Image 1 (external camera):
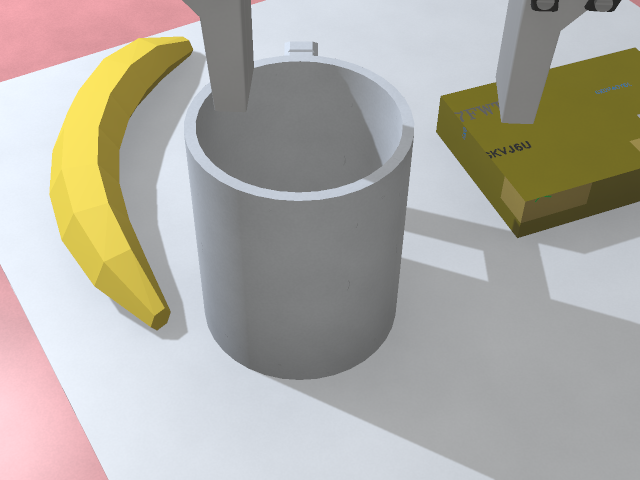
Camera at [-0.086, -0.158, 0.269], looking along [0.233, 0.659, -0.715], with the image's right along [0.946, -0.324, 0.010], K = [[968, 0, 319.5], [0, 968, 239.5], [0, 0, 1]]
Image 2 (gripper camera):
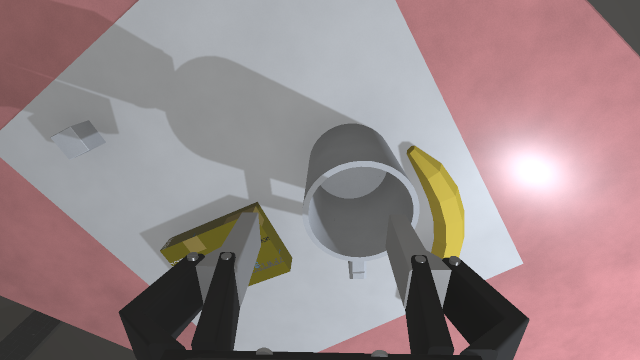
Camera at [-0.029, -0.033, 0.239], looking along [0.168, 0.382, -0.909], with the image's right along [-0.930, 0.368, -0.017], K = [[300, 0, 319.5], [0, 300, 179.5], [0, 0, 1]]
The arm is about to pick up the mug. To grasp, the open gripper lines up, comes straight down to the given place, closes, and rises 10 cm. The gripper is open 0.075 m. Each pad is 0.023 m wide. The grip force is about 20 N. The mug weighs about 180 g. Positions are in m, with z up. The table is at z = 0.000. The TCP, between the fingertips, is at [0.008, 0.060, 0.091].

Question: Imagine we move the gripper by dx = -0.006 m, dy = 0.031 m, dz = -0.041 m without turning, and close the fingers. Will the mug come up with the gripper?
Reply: Yes

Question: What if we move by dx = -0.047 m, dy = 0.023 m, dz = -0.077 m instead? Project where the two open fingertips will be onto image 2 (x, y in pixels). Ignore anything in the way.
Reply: [341, 181] and [432, 182]

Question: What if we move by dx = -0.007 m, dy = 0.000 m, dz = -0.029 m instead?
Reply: [278, 201] and [389, 203]

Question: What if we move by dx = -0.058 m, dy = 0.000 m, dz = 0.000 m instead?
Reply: [353, 198] and [489, 199]

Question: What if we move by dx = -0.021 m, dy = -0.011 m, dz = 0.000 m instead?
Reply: [283, 203] and [417, 204]
